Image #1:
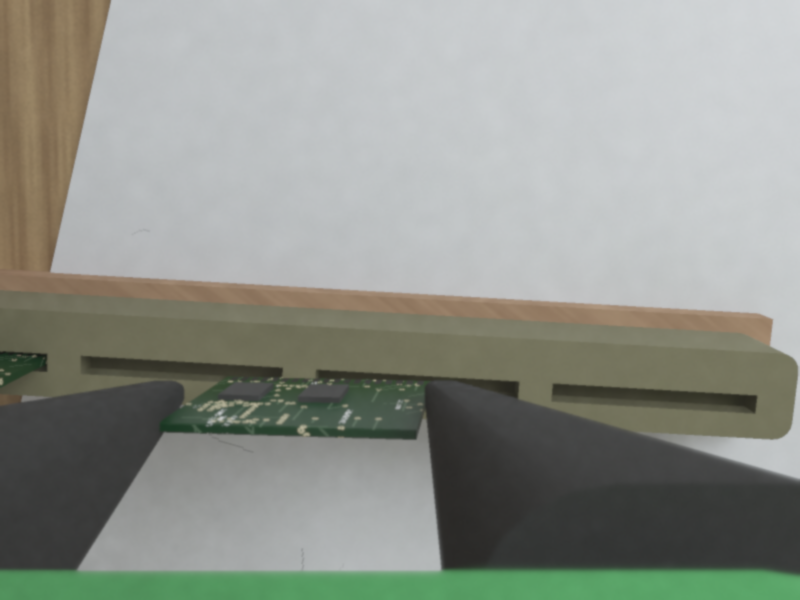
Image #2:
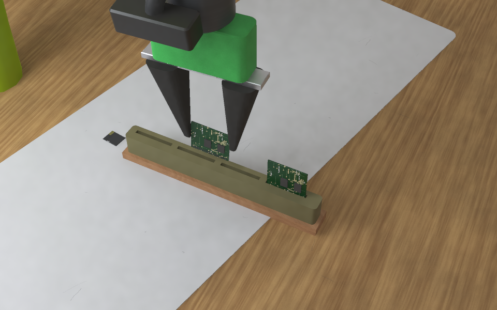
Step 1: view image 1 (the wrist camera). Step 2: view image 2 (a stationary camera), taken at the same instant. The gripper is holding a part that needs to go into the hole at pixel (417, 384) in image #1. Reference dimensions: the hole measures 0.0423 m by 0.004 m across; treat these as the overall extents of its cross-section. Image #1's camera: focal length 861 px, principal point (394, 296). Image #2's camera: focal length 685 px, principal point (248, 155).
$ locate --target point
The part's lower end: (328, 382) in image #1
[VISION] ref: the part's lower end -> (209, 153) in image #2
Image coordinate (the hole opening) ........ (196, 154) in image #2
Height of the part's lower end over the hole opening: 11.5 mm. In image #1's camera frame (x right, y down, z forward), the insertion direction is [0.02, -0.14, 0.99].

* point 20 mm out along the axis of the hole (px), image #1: (417, 410)
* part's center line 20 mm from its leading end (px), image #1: (307, 406)
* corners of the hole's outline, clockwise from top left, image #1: (315, 369), (519, 381), (518, 399), (315, 388)
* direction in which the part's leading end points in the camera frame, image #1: [0.10, -0.10, 0.99]
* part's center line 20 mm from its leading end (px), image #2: (210, 140)
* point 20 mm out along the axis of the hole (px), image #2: (194, 140)
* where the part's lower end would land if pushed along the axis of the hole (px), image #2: (210, 161)
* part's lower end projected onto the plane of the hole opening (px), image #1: (333, 369)

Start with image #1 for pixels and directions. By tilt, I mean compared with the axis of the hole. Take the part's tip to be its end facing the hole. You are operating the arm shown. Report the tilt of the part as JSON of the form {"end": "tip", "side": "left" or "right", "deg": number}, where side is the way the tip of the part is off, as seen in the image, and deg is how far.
{"end": "tip", "side": "right", "deg": 5}

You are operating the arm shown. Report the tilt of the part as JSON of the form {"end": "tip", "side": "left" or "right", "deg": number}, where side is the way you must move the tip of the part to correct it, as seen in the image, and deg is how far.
{"end": "tip", "side": "left", "deg": 5}

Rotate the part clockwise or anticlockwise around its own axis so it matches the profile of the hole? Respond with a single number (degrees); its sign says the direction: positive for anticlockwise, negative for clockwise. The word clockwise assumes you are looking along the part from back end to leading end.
-3

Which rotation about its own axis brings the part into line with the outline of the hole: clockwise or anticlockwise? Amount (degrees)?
3° clockwise

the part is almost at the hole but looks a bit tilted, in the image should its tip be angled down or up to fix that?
its tip should be angled up.

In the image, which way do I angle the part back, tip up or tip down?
Tip up

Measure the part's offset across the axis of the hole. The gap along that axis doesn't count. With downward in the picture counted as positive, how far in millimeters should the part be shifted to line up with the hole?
+3.2 mm

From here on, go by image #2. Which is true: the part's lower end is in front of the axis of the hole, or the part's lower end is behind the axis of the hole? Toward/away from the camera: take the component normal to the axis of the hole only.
in front

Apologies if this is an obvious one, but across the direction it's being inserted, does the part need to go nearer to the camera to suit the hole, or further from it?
further
